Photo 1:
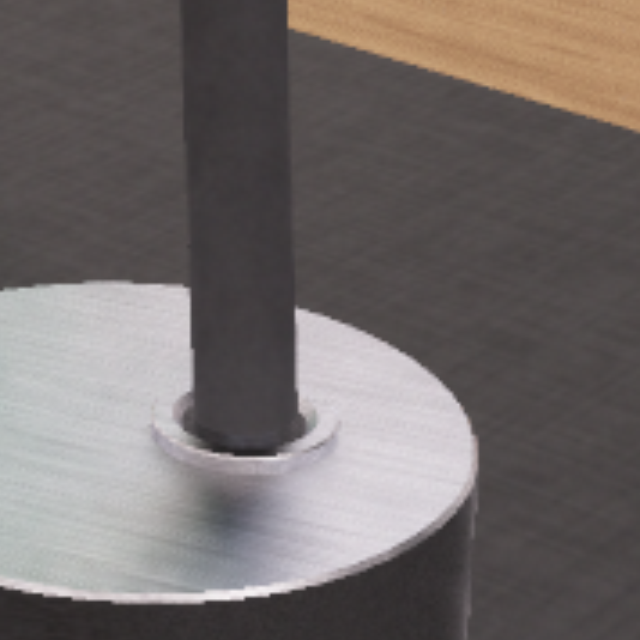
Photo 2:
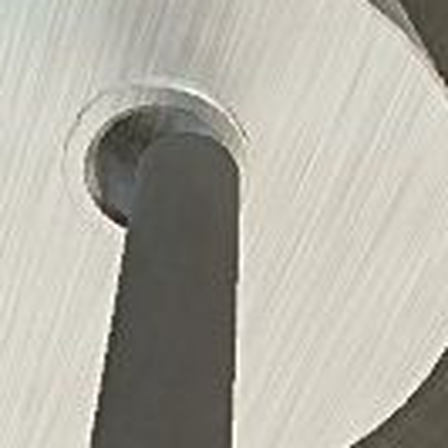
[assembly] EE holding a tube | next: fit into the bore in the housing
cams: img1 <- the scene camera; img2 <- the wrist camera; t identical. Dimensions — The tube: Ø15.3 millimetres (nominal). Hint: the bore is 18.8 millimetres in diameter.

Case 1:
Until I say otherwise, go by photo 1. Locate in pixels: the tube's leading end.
[245, 414]
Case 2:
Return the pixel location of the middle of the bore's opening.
[244, 414]
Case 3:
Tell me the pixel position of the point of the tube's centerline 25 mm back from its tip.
[241, 255]
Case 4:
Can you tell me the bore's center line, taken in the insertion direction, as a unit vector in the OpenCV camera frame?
[0.01, 0.92, 0.38]
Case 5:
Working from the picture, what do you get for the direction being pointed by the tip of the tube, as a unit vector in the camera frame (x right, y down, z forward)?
[0.07, 0.95, 0.31]
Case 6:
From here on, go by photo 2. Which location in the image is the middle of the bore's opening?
[156, 171]
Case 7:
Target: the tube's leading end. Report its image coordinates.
[187, 178]
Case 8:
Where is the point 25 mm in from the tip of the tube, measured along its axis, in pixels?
[178, 283]
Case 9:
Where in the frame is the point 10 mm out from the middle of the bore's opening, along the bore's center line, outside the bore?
[156, 205]
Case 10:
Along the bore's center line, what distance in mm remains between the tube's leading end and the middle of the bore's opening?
2 mm
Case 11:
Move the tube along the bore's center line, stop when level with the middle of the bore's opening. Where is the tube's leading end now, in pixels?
[187, 170]
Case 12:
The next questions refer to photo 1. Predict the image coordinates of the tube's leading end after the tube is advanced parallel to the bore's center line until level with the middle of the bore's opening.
[245, 428]
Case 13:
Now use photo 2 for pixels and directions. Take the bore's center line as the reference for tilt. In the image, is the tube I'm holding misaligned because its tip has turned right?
Yes
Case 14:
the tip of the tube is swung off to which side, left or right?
right
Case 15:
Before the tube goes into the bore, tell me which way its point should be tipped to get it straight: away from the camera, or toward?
Away
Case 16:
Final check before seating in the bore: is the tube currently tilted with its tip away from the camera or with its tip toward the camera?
It is tilted with its tip 4° toward the camera.
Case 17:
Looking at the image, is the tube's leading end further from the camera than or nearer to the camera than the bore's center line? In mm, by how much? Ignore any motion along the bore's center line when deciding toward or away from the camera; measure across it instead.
0 mm
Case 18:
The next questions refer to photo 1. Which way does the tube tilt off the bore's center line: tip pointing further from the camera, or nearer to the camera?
nearer
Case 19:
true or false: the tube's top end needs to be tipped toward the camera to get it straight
true
